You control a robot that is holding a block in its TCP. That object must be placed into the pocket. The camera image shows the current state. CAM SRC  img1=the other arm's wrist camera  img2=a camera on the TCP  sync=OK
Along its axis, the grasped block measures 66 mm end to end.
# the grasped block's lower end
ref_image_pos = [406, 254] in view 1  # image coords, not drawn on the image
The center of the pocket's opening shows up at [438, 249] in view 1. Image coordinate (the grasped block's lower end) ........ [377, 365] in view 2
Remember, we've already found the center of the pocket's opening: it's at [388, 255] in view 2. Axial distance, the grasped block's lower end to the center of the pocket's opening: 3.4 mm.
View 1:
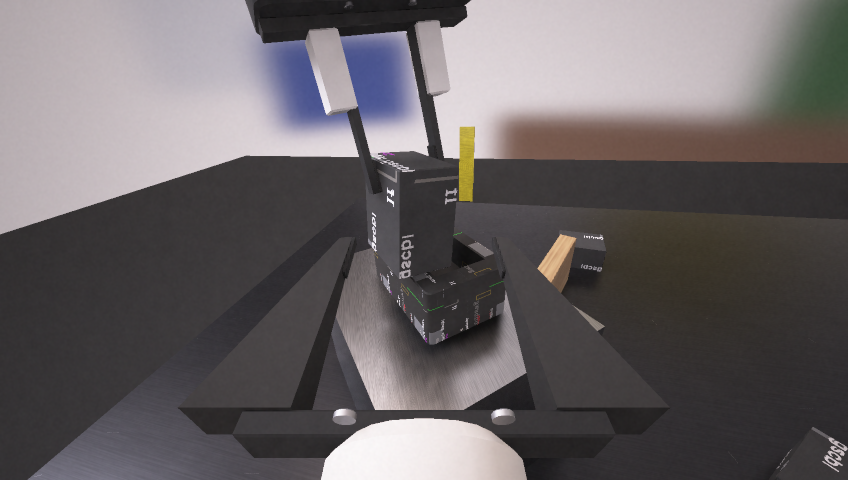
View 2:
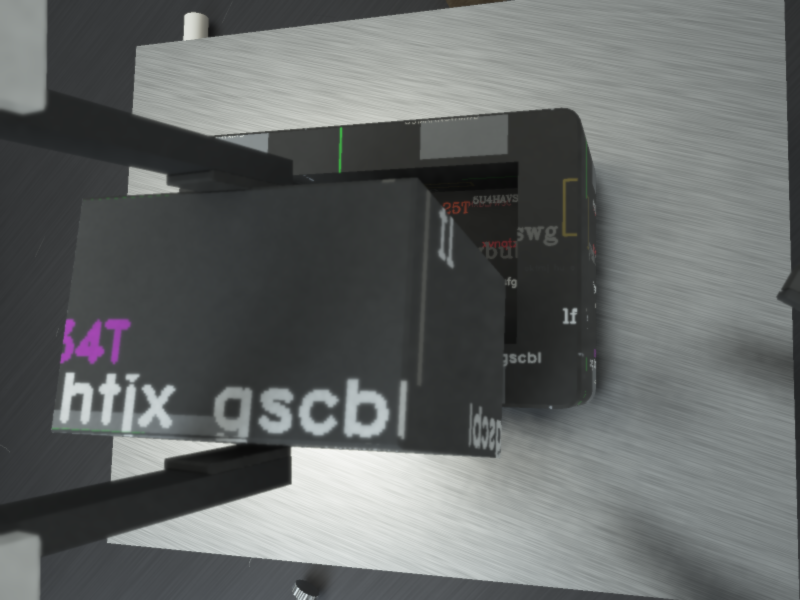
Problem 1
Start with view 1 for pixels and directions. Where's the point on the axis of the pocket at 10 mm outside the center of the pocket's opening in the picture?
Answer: [437, 237]
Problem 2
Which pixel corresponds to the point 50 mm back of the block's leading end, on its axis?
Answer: [407, 185]
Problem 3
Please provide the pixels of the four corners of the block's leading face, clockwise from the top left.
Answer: [369, 243], [412, 235], [449, 266], [399, 279]
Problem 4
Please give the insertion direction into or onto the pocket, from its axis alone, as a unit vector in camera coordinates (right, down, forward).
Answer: [0.04, 0.88, 0.47]
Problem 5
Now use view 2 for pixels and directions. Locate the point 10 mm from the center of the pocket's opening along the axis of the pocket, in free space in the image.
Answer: [373, 247]
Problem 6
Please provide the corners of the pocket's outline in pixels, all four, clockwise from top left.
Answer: [274, 176], [518, 161], [516, 344], [267, 341]
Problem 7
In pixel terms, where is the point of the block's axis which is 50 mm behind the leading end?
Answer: [275, 328]
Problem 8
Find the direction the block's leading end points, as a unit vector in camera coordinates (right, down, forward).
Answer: [0.31, 0.20, 0.93]
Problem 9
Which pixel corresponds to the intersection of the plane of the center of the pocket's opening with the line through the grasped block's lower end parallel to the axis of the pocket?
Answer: [382, 366]
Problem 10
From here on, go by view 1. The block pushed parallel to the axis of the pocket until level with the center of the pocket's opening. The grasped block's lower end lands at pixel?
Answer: [407, 258]
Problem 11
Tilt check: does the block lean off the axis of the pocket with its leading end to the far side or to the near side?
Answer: Near side
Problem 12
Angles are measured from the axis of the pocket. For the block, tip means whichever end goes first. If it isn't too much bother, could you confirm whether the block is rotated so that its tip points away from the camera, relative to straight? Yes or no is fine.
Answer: No
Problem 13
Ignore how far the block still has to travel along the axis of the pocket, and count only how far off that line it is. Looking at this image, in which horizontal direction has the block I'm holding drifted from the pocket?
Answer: To the left.
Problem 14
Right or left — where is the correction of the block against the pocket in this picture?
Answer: Right
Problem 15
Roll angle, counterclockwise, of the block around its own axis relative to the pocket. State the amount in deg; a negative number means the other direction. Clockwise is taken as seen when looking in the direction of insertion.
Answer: 0
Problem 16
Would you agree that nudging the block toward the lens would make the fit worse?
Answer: Yes
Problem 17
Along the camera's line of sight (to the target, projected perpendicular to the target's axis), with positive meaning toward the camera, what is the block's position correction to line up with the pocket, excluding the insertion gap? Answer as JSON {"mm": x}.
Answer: {"mm": -10.9}
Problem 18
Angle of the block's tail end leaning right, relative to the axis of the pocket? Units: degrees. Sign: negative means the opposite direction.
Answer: 5
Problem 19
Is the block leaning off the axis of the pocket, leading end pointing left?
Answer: Yes
